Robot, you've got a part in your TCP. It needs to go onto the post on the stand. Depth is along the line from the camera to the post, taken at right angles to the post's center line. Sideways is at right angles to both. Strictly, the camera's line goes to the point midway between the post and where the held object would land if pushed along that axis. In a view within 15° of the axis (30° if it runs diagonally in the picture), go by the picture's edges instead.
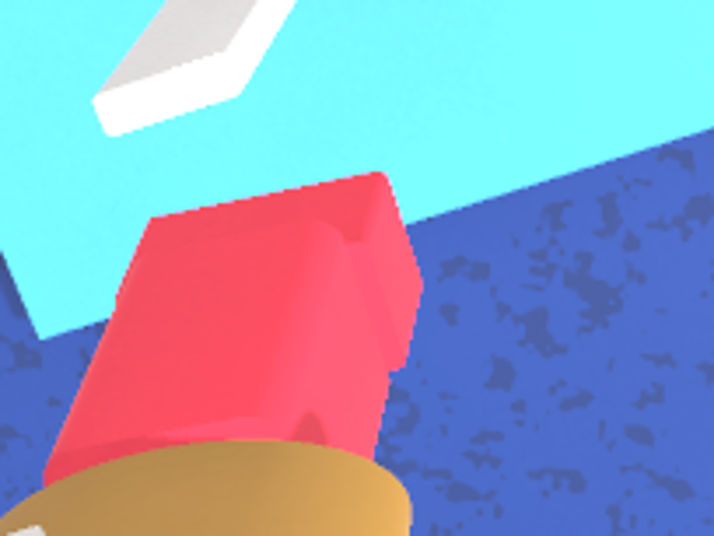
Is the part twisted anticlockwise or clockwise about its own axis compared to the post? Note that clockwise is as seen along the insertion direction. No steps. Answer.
Clockwise

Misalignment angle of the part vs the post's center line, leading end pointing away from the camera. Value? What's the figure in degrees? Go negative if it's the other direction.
-4

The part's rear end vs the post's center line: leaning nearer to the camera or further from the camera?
Further

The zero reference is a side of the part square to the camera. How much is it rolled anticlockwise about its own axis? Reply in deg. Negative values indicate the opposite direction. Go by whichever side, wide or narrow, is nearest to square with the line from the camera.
33

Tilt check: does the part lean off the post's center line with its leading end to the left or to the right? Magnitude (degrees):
5° left

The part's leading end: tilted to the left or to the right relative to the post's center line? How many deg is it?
5° left
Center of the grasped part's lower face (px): (285, 252)
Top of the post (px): (166, 95)
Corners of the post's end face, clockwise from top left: (89, 97), (226, 51), (244, 93), (107, 138)
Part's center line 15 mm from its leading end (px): (239, 394)
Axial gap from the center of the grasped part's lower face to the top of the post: 12.2 mm
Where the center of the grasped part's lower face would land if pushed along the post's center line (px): (324, 171)
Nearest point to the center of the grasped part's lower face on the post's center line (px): (115, 170)
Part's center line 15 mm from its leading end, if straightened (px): (229, 370)
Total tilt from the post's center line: 6°
